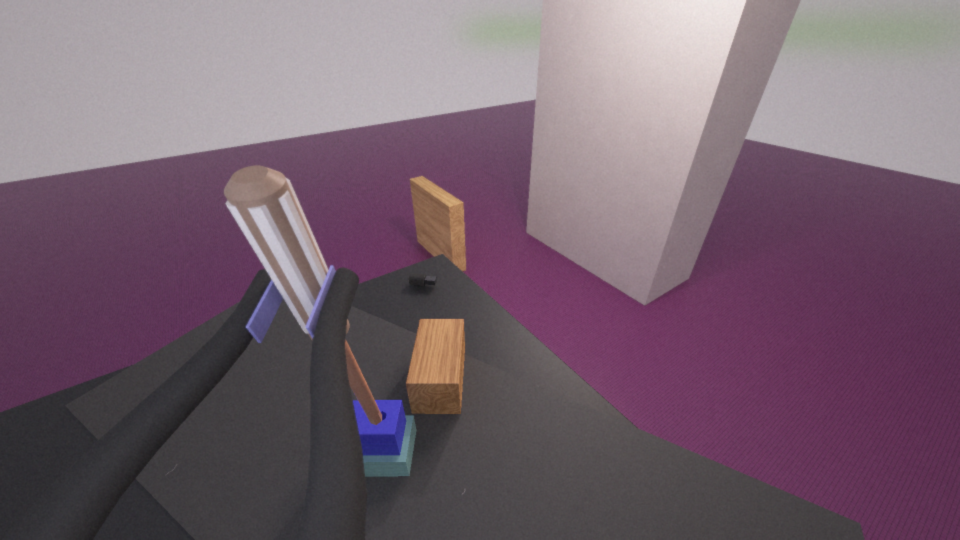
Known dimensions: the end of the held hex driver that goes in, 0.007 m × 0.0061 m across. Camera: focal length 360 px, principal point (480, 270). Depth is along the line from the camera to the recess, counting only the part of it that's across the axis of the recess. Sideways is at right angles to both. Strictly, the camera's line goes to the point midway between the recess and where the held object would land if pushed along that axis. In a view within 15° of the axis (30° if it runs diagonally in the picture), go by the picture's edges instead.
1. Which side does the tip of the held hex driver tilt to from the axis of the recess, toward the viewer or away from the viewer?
away
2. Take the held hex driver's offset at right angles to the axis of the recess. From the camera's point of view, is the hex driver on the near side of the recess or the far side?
The near side.
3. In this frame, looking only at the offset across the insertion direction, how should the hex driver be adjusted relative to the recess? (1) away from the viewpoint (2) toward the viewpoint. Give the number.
1
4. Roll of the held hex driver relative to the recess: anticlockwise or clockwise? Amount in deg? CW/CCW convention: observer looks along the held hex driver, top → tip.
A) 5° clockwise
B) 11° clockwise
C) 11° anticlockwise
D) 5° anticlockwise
C
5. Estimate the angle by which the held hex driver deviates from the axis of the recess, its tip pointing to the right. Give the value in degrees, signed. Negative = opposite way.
4
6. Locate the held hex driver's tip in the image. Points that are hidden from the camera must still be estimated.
(376, 419)
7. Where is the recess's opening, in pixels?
(381, 416)
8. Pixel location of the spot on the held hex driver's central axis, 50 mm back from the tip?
(353, 375)
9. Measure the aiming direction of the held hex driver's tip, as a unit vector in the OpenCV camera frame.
[0.00, 0.70, 0.72]
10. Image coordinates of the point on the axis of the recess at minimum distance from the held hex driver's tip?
(373, 388)
